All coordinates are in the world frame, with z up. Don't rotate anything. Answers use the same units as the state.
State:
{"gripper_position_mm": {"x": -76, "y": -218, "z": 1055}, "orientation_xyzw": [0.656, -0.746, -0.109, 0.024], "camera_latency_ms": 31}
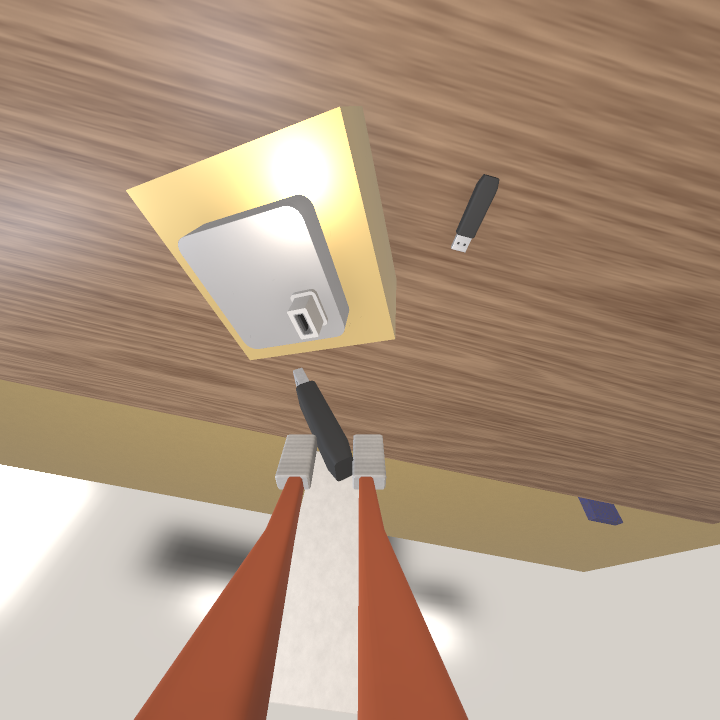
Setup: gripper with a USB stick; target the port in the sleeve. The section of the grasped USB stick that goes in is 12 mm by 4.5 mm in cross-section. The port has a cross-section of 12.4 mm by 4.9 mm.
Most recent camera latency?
31 ms
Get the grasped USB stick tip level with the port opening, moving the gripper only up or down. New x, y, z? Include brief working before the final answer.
Now at {"x": -76, "y": -218, "z": 1055}
Move by {"x": 0, "y": 0, "z": -29}
x: -76 + 0 = -76
y: -218 + 0 = -218
z: 1055 - 29 = 1026
Answer: {"x": -76, "y": -218, "z": 1026}
